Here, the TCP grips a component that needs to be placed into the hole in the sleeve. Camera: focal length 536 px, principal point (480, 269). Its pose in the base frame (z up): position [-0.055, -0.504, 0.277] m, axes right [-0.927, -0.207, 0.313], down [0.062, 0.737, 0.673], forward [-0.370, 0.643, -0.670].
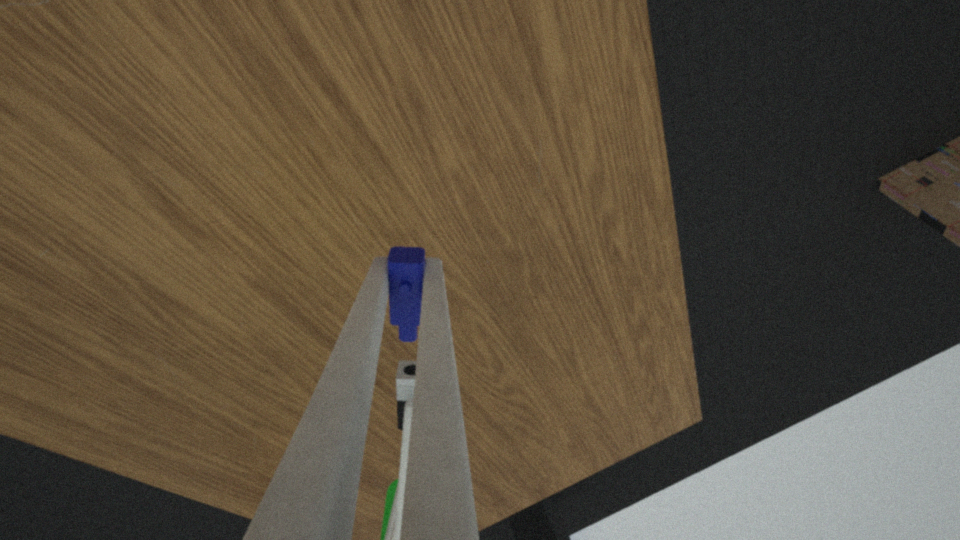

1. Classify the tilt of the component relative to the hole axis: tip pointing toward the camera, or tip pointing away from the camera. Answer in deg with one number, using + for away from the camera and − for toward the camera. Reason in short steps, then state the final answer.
Tip at (408, 338)
20 mm back along its center line: (407, 282)
If it were straight, that would be at (407, 282)
The difference has a component of 0.0 px away from the camera
At about 1.86 px/mm, that's 0.0 / 1.86 = 0.0 mm
Its tail end leans asin(0.0 / 20) = 0° that way
Answer: 0
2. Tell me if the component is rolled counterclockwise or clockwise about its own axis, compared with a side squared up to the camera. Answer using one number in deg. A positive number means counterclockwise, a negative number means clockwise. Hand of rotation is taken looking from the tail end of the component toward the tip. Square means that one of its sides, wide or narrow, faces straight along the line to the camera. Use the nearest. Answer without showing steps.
-6
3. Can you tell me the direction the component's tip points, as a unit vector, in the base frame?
[-0.09, 0.97, 0.22]
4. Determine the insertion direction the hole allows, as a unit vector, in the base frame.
[-0.08, 0.97, 0.22]
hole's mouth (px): (413, 369)
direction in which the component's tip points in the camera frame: [-0.05, 0.86, 0.51]
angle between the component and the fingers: 90°
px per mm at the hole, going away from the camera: 2.1
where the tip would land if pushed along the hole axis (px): (408, 371)
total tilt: 0°
